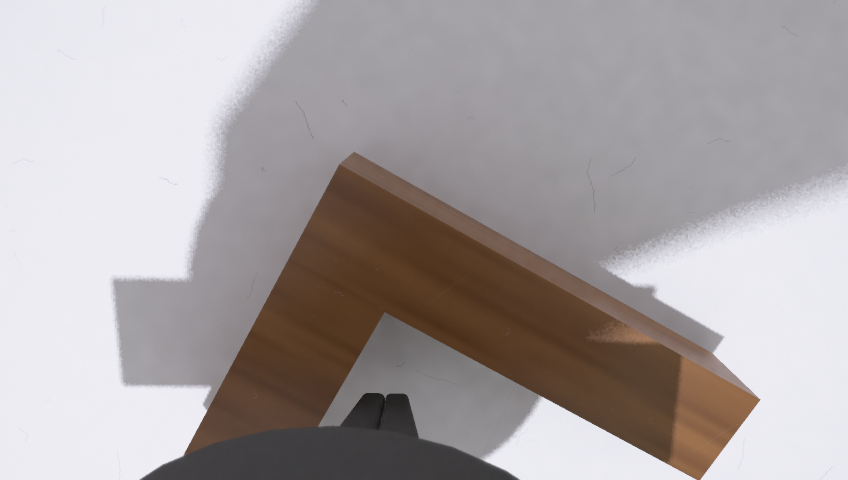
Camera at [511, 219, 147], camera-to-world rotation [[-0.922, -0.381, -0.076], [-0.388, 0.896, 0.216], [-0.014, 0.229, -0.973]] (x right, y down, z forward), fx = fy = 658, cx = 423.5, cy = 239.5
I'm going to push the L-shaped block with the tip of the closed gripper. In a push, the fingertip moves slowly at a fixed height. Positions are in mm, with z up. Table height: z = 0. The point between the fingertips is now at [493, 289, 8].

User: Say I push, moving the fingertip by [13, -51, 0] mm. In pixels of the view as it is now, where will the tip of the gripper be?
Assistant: [420, 177]

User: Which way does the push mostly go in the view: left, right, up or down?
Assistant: up

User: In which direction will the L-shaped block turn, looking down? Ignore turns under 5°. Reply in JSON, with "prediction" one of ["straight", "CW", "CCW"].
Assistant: {"prediction": "CW"}
